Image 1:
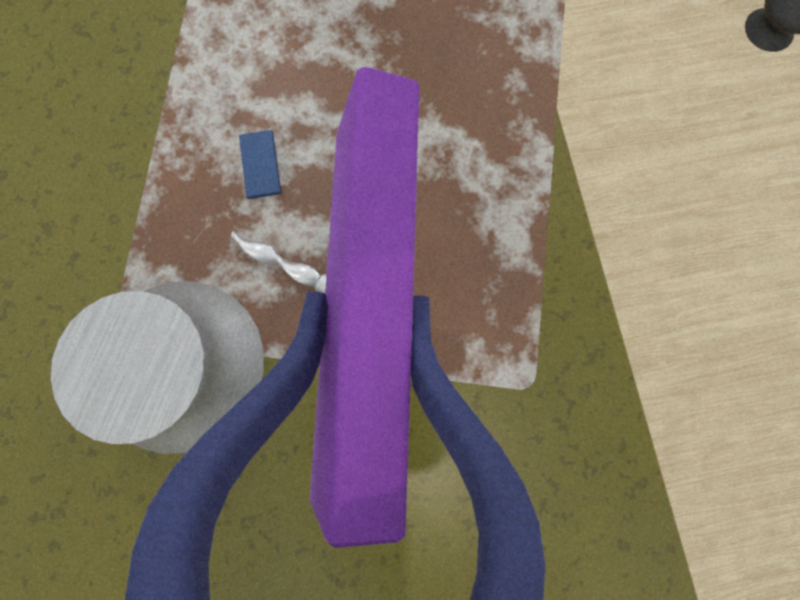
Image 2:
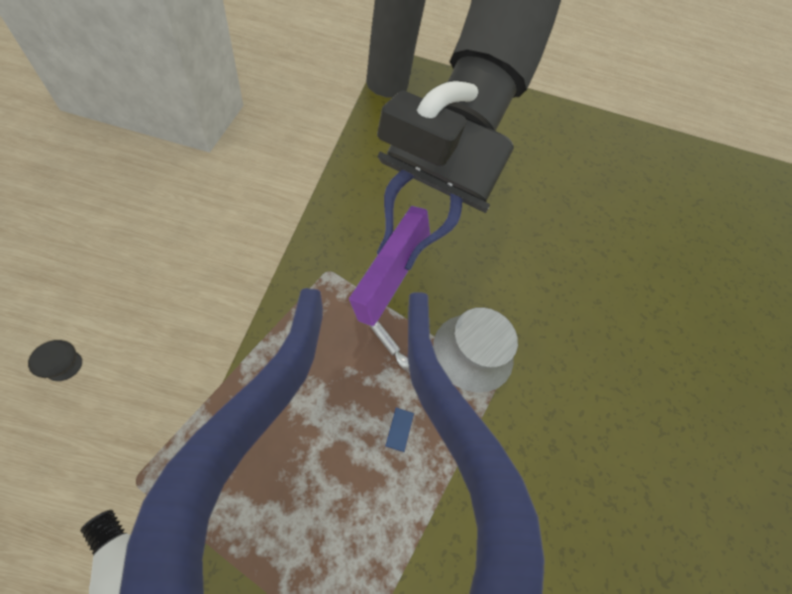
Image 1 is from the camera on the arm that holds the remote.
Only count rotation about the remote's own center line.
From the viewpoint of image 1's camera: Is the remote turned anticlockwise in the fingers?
No
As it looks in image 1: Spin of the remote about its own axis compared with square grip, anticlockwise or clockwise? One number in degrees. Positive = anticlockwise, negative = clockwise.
-18
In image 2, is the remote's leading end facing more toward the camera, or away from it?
Toward
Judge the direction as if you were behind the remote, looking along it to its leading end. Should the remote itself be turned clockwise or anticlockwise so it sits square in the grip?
Anticlockwise
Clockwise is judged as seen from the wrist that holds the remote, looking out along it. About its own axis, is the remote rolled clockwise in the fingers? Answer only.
Yes
